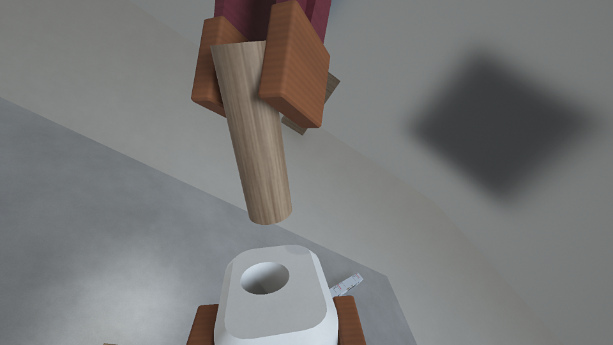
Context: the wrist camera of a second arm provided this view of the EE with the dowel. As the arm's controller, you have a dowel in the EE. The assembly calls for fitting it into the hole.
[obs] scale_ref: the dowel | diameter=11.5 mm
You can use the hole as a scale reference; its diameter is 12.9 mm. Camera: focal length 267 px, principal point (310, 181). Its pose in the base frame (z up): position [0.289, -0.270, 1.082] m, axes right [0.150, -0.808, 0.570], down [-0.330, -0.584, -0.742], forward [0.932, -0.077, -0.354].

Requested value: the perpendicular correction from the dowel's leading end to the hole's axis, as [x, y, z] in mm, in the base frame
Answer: [-5.7, 0.7, -0.5]
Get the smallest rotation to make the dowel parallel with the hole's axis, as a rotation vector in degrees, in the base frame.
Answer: [2, 7, -5]
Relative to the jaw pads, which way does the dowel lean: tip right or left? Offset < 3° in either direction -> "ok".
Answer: ok
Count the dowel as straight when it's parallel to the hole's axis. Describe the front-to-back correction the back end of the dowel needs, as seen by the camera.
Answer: Leaning away from the camera
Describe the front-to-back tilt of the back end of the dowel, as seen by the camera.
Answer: Leaning toward the camera
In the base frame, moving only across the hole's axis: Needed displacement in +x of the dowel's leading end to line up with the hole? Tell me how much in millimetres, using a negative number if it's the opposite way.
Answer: -5.7
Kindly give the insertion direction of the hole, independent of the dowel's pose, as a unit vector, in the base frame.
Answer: [0.00, -0.59, -0.81]
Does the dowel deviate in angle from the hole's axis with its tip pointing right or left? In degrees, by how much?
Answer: 5° right
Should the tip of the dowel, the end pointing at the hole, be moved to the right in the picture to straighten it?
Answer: No
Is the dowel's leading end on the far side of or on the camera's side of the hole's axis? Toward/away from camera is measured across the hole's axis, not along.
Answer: far side
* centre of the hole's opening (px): (265, 276)
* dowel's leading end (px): (270, 211)
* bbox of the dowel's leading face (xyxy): [248, 200, 292, 224]
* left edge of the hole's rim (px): (240, 280)
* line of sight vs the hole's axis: 52°
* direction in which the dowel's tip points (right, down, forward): [0.08, 0.88, 0.46]
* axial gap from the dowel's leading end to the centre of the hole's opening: 16.4 mm
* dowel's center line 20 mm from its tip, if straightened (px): (265, 136)
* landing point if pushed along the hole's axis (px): (274, 263)
